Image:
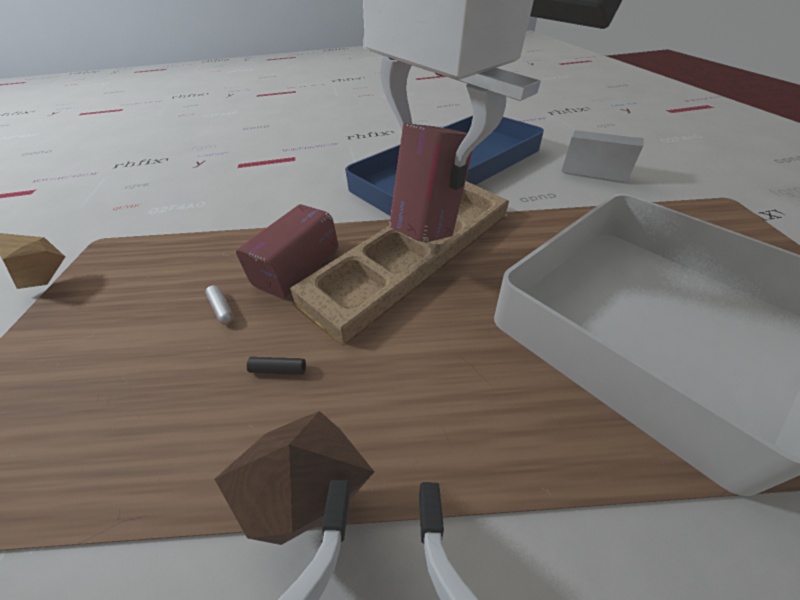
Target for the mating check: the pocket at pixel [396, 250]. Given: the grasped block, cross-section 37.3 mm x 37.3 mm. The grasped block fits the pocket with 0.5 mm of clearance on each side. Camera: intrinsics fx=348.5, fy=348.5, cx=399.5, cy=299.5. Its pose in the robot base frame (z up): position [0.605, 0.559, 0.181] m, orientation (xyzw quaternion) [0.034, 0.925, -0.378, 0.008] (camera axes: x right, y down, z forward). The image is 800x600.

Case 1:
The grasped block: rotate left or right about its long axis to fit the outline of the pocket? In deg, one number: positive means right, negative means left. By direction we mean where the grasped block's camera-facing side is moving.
+3.1
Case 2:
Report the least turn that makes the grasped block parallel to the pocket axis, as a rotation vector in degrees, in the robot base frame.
[-18, 9, -1]
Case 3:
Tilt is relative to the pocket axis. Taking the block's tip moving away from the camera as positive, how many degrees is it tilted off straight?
-18.6°
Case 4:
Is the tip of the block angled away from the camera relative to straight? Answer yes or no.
no
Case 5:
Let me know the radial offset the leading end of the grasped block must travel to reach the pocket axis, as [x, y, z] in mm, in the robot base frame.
[17.7, -0.3, 0.9]
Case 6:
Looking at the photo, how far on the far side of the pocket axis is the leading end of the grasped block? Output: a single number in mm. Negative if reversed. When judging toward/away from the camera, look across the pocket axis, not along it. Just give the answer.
+1.5
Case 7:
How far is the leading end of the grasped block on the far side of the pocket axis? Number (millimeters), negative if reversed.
+1.5
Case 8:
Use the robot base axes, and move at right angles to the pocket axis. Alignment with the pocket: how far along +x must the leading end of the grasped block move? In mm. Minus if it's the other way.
+17.7
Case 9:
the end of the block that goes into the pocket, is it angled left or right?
left
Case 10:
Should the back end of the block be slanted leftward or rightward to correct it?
It should be slanted leftward.
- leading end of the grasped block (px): [421, 230]
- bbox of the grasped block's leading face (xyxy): [386, 220, 455, 243]
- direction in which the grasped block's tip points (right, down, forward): [-0.15, 0.86, 0.50]
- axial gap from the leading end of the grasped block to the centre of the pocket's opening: 17.6 mm
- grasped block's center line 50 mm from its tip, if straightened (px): [425, 165]
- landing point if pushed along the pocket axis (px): [419, 249]
